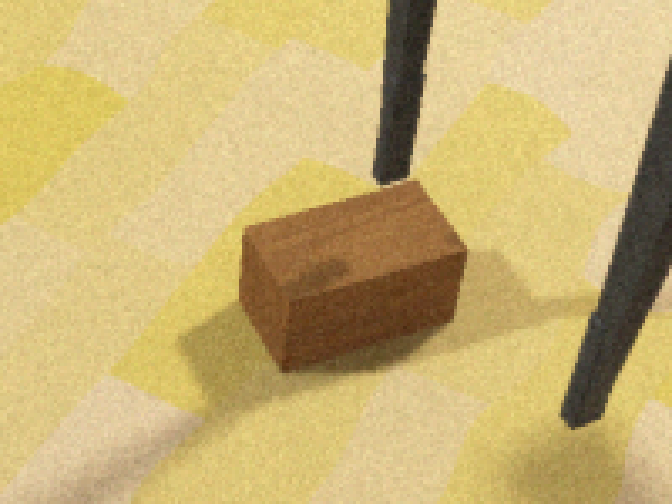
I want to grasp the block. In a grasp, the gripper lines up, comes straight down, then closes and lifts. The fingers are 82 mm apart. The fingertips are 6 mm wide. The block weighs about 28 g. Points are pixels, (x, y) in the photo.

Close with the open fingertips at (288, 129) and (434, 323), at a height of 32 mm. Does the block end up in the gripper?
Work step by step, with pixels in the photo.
Way in: clear.
Between the pads: nothing. They close 2 mm short of it.
Answer: No
